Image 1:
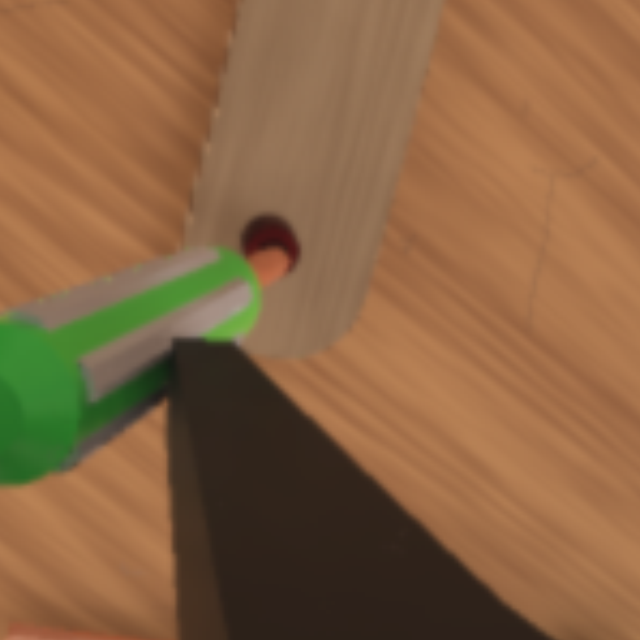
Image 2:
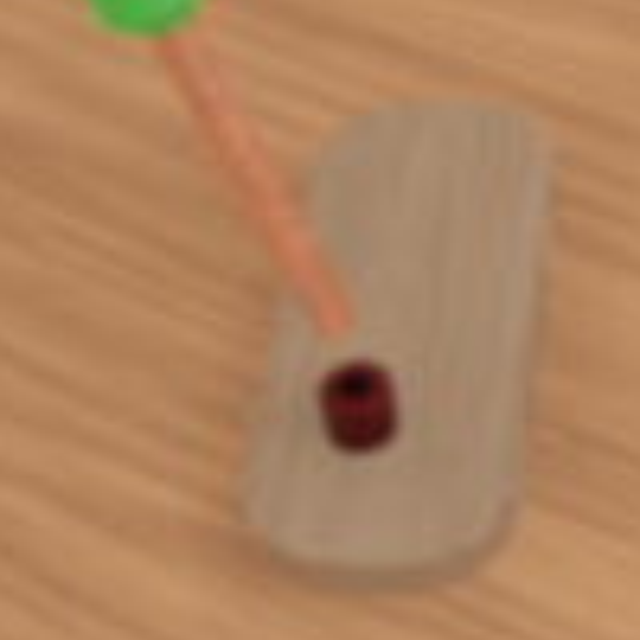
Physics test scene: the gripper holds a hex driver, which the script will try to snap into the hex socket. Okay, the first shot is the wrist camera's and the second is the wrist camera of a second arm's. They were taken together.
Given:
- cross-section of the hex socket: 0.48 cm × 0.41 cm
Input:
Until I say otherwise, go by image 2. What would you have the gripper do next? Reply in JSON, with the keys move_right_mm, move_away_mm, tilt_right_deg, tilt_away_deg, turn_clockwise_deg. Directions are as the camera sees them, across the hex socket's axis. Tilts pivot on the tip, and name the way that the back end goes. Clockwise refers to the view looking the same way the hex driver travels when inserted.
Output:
{"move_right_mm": 0.4, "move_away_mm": -1.2, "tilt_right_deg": 16, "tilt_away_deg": -14, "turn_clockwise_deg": -6}
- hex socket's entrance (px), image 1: (272, 253)
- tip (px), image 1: (274, 262)
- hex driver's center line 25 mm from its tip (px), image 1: (238, 281)
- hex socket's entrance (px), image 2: (354, 386)
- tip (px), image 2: (338, 327)
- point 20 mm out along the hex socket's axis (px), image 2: (326, 246)
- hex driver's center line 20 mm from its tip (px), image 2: (249, 170)
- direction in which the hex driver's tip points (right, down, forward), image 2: [0.33, 0.75, 0.57]
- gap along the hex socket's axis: 7.6 mm
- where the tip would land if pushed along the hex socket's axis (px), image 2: (348, 378)
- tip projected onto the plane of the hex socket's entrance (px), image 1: (269, 245)
